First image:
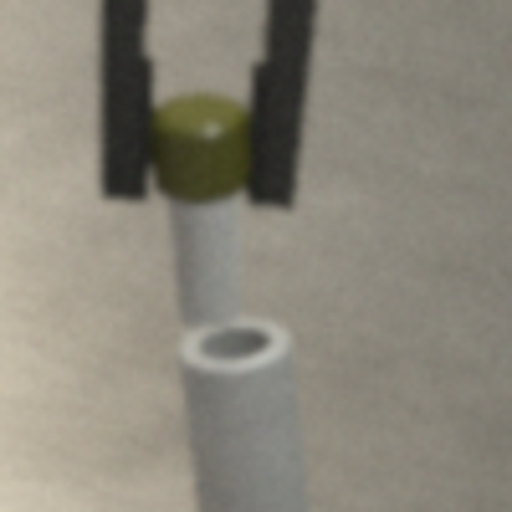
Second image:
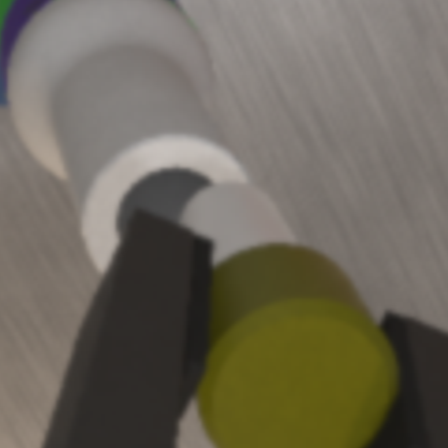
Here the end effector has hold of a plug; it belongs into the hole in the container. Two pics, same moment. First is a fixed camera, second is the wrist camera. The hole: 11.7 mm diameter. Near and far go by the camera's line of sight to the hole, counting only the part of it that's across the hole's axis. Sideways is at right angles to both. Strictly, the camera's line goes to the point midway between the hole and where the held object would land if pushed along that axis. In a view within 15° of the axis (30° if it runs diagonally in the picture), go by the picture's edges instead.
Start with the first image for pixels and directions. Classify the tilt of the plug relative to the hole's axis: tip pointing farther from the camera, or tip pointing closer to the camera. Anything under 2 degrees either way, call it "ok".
ok

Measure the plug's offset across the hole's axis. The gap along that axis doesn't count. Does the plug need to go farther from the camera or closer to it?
Farther from the camera, by 3.3 mm.

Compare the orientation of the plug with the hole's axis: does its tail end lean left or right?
right

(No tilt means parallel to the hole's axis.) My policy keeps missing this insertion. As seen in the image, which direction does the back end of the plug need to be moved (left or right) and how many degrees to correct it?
Left, 3 degrees

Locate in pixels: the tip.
(209, 314)

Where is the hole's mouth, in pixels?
(234, 343)

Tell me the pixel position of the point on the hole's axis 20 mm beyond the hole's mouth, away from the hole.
(221, 232)

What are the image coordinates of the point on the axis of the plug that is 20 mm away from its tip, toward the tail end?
(203, 200)

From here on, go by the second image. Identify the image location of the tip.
(229, 229)

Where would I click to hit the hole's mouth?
(172, 220)

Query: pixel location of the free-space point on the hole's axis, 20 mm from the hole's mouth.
(209, 302)

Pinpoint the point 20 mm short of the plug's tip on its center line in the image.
(265, 312)

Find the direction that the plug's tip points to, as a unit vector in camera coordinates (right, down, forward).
[-0.17, -0.37, 0.91]

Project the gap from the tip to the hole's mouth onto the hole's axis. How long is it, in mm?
7.4 mm

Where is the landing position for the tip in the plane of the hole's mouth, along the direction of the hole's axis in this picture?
(214, 202)

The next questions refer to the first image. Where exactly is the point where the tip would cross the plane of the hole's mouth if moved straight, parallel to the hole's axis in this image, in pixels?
(214, 355)
